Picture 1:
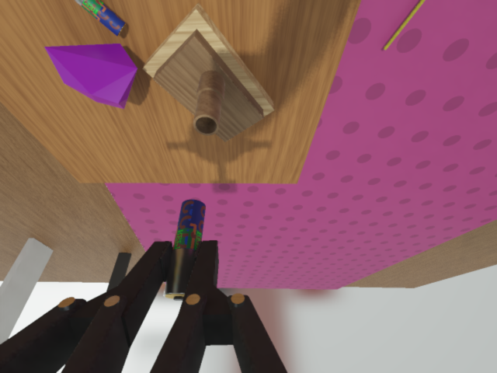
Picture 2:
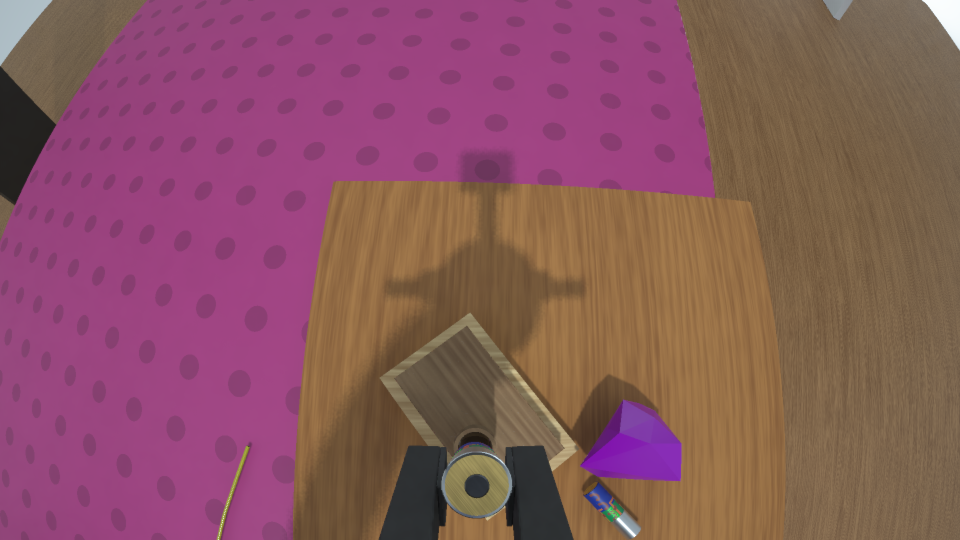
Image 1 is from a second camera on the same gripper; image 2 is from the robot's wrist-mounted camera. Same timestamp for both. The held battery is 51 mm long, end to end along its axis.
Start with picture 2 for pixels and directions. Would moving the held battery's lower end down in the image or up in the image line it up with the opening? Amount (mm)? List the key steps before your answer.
Tip at (475, 463), opening at (475, 448)
Gap along the axis ≈ 75.9 mm
Pushed straight in, it lands at (475, 451)
Its miss has a component of 2.9 px down in the image
Scale that way ≈ 2.01 px/mm
Offset = 2.9 / 2.01 = 1.4 mm
Final answer: Up, 1.4 mm
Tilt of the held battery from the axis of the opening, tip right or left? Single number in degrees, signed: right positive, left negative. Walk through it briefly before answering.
Tip at (475, 463)
50 mm back along its center line: (476, 485)
If it were straight, that would be at (474, 483)
The difference has a component of 2.4 px right
At about 5.0 px/mm, that's 2.4 / 5.0 = 0.5 mm
Its back end leans asin(0.5 / 50) = 1° that way, so its tip points left
Final answer: -1
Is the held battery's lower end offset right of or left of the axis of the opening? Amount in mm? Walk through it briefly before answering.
Tip at (475, 463), opening at (475, 448)
Gap along the axis ≈ 75.9 mm
Pushed straight in, it lands at (475, 451)
Its miss has a component of 0.2 px right
Scale that way ≈ 2.07 px/mm
Offset = 0.2 / 2.07 = 0.1 mm
Final answer: Right, 0.1 mm
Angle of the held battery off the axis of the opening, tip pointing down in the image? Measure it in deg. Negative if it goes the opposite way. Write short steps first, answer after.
Tip at (475, 463)
50 mm back along its center line: (476, 485)
If it were straight, that would be at (474, 483)
The difference has a component of 2.3 px down in the image
At about 4.76 px/mm, that's 2.3 / 4.76 = 0.5 mm
Its back end leans asin(0.5 / 50) = 1° that way, so its tip points up in the image
Final answer: -1
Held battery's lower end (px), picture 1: (193, 205)
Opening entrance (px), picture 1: (206, 125)
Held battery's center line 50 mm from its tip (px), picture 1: (179, 296)
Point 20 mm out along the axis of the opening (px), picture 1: (203, 142)
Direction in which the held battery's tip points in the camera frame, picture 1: [-0.01, -0.80, 0.60]
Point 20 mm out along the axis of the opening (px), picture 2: (475, 450)
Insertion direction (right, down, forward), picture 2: [-0.01, 0.36, 0.93]
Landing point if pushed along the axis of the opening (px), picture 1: (205, 124)
